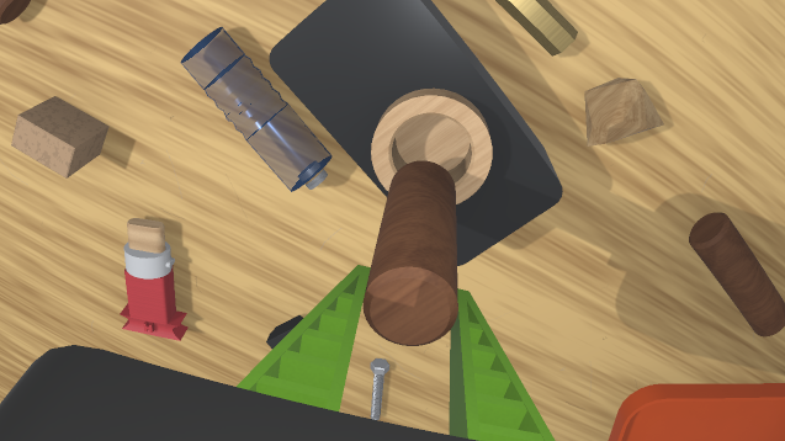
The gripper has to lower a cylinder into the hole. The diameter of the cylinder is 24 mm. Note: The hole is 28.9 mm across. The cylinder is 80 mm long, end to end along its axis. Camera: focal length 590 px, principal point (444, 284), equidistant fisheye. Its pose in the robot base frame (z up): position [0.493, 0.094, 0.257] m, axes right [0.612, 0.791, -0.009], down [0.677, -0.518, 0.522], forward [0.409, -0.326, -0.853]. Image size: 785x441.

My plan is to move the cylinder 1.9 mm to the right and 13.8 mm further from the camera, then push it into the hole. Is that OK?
Not yet. That move goes the wrong way. Move the cylinder 1.9 mm to the right and 13.8 mm nearer to the camera. Then slide it straight in.

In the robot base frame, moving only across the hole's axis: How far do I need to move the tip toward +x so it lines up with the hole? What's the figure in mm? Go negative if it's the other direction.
-8.7

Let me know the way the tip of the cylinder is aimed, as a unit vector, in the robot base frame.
[0.00, 0.00, -1.00]

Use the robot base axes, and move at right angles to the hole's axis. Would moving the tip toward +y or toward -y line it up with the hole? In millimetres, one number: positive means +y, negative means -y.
10.9

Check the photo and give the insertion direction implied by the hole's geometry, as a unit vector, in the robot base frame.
[0.00, 0.00, -1.00]
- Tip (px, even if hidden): (422, 189)
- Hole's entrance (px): (431, 154)
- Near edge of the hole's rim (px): (435, 115)
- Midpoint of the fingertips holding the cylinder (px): (411, 287)
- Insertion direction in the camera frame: [0.01, -0.52, 0.85]
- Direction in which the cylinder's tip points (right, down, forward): [0.01, -0.52, 0.85]
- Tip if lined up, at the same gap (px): (431, 154)
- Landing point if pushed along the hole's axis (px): (422, 188)
